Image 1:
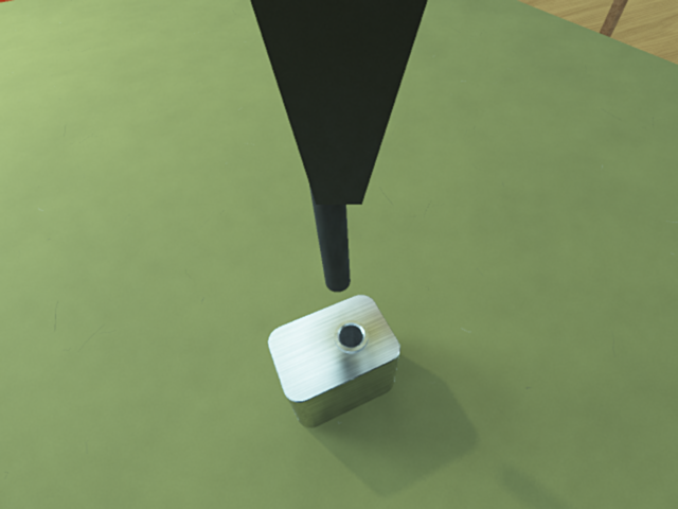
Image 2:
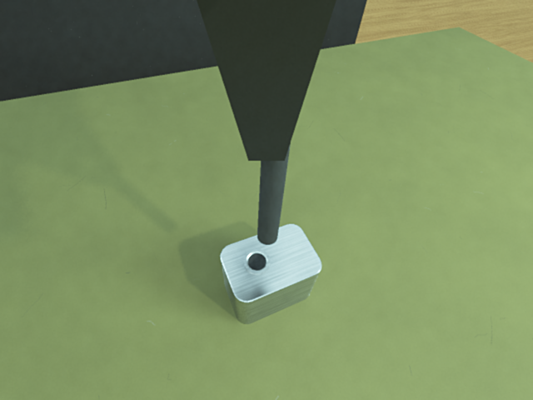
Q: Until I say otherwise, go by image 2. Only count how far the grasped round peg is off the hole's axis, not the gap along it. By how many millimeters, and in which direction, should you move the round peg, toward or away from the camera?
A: 4.3 mm away from the camera
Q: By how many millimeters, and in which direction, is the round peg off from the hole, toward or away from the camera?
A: 4.3 mm toward the camera
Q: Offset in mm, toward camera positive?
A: 4.3 mm
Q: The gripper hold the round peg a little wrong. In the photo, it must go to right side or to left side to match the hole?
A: Left side
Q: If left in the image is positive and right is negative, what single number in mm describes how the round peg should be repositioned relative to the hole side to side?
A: +3.8 mm
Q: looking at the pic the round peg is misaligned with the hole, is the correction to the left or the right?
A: to the left
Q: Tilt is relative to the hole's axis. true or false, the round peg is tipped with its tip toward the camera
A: true
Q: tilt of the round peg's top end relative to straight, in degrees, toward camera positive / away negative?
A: -4.3°
